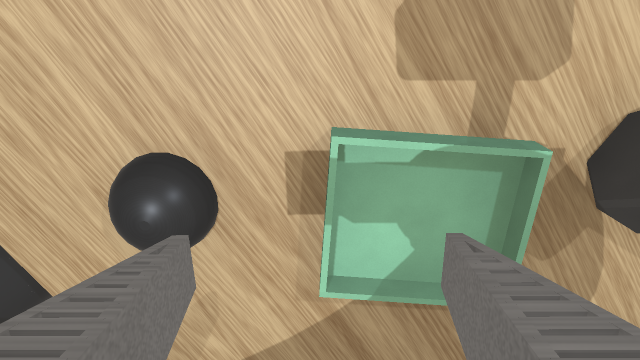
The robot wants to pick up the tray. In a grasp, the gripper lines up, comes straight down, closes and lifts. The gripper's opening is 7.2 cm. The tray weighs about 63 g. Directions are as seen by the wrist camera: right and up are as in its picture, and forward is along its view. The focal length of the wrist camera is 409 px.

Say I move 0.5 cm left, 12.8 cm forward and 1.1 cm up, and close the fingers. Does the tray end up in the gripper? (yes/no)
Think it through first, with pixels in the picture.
Open fingertips: (249, 200) and (369, 199)
Their height above the table: 1.1 cm
Way in: clear.
The fingers overlap it by 1.0 cm from their tips.
Width at the pads: 0.4 cm
Once gripped, the pads press on it head-on.
Weight: about 63 g
Center of mass: (421, 218), 5.9 cm horizontally from the middle of where it's gripped
The pads can hold that.
Answer: yes

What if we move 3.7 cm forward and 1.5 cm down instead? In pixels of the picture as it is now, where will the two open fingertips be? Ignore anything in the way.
(222, 282) and (413, 282)

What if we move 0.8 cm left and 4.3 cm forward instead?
(206, 240) and (390, 238)
